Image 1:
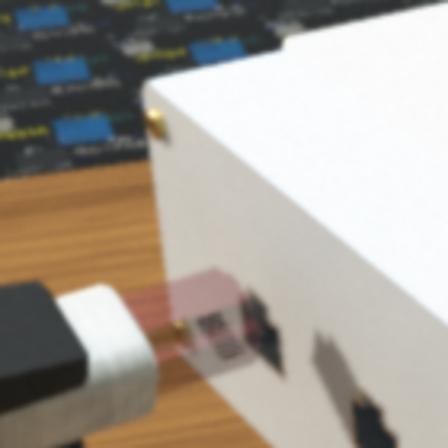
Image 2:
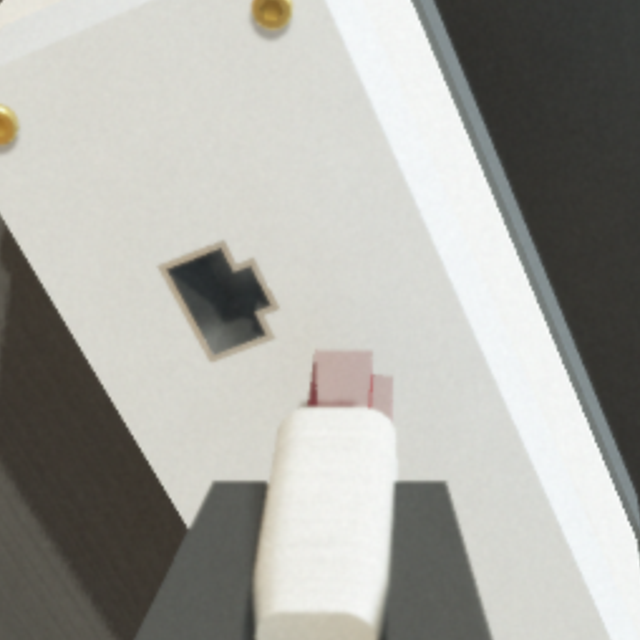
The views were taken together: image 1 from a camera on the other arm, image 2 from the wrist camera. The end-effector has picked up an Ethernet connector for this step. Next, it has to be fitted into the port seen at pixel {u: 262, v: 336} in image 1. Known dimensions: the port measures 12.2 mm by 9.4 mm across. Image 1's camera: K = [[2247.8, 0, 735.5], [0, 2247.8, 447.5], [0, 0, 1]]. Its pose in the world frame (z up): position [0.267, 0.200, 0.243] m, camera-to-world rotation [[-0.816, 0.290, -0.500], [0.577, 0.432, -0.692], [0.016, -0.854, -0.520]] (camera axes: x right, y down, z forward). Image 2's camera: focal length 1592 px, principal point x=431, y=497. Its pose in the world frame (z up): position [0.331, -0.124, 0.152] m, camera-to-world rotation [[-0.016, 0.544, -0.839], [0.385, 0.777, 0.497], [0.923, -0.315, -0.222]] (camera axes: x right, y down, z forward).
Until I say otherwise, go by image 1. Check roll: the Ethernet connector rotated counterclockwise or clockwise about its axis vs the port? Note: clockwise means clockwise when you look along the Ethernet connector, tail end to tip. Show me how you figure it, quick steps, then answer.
Across its tip, its midline runs from x=217, y=283 to x=259, y=345
Matched to the port, that would run from x=217, y=297 to x=259, y=331
So it's rolled about 23° clockwise
Final answer: Clockwise

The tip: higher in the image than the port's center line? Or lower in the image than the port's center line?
Higher

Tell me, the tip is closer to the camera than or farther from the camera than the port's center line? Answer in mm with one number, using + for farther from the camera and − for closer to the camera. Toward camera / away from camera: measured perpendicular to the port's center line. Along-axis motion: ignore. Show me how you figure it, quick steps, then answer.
Image 1: tip at x=238, y=314, port at x=262, y=336
Image 2: tip at x=345, y=392, port at x=217, y=302
Let g be the gap along the axis, d the offset away from image 1's camera, and s the offset downward in image 1
s ≈ -3.7 mm
In image 1 it looks 2.1 mm out along the axis: 0.94 g + 0.33 d = 2.1
In image 2 it looks 17.0 mm across the axis (right is positive): -0.94 d - 0.33 s = 17.0
Solving: g = 8.1 mm, d = -16.8 mm
Final answer: -16.8
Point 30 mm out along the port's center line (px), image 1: x=50, y=397
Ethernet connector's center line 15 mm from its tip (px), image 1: x=130, y=349
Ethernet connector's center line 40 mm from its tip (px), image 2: x=322, y=615
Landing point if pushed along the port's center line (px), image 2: x=349, y=359
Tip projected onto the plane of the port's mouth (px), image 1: x=295, y=298

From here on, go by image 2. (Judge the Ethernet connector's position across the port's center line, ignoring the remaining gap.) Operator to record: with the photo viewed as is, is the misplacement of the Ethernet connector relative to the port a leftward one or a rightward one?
Rightward

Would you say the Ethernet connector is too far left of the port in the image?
No

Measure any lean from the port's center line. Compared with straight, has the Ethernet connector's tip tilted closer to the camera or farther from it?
Closer to the camera.

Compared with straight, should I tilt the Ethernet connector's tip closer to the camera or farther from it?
Farther from the camera.
